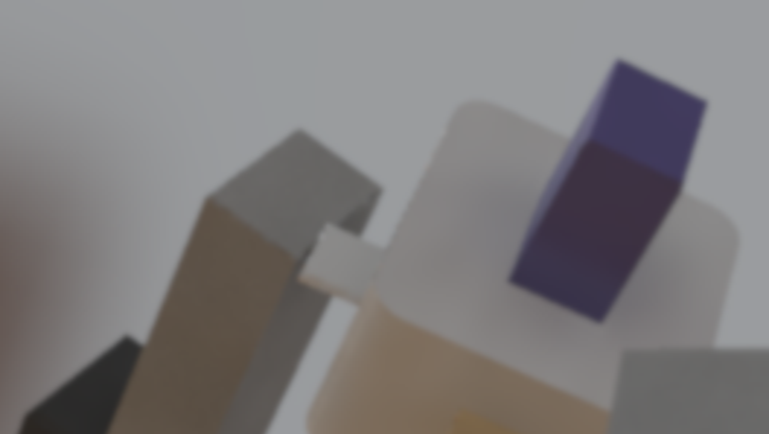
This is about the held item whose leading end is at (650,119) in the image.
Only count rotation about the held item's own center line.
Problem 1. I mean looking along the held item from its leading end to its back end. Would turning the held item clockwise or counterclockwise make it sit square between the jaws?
clockwise
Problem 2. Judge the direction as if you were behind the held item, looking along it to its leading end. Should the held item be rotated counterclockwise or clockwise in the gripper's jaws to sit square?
counterclockwise
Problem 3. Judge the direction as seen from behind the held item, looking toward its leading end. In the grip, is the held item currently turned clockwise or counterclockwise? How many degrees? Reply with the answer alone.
clockwise, 17 degrees
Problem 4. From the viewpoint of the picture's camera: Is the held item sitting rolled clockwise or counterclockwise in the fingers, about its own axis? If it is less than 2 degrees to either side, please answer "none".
counterclockwise
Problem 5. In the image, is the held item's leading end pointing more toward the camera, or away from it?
toward
